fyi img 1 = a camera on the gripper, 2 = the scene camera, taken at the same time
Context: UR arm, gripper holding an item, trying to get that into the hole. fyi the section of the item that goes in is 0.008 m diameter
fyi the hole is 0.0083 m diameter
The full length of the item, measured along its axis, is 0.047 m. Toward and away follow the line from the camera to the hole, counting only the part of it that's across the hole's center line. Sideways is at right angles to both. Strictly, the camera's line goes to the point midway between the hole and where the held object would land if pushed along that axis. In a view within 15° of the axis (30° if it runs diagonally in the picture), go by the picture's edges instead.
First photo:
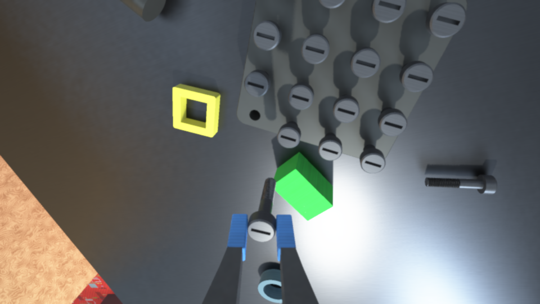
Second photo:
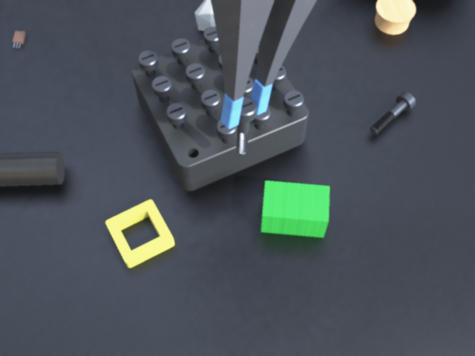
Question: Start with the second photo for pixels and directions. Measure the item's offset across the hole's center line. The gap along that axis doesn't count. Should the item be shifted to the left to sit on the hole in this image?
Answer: Yes
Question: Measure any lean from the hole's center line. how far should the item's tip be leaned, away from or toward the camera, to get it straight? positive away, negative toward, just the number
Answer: +5.4°
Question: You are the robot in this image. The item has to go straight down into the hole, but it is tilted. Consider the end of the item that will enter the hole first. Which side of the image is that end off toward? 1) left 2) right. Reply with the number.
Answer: 1
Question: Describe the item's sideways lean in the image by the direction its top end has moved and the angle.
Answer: Right, 2.7°
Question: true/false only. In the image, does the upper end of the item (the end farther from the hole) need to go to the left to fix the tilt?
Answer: true
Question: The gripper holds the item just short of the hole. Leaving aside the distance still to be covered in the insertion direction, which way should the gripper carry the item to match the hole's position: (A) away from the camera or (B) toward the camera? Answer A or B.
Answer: A
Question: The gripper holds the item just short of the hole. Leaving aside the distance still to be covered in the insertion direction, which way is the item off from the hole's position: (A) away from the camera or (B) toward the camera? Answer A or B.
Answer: B
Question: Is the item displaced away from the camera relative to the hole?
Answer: No
